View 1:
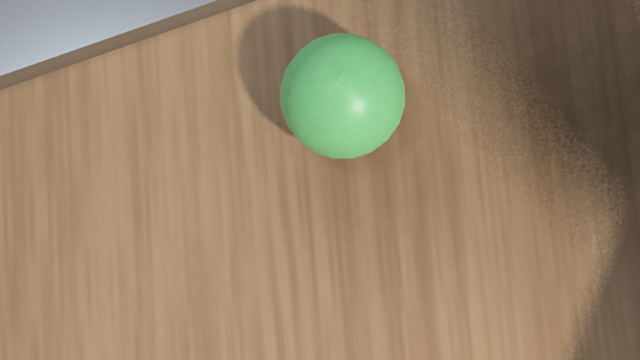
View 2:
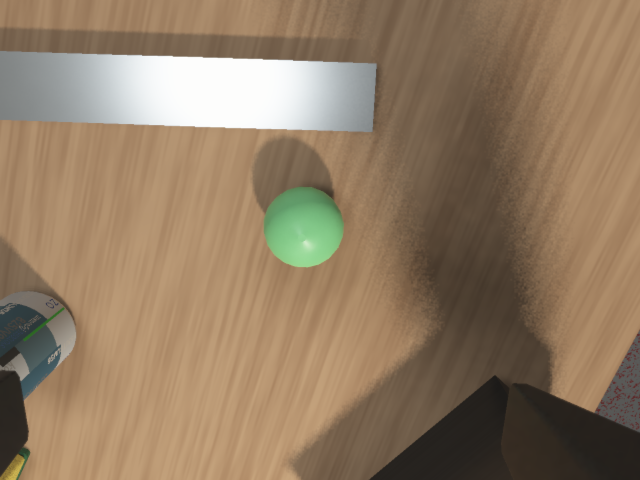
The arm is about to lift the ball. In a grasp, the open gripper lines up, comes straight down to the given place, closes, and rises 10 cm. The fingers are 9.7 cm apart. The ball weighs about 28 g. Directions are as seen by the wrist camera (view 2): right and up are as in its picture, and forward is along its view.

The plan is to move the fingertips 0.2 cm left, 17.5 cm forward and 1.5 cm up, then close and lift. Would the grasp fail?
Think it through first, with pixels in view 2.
Open fingertips: (211, 271) and (383, 276)
Their height above the table: 2.8 cm
Way in: clear.
The fingers overlap it by 0.8 cm from their tips.
They only catch its edge, so the first finger pushes it aside.
Answer: Yes.
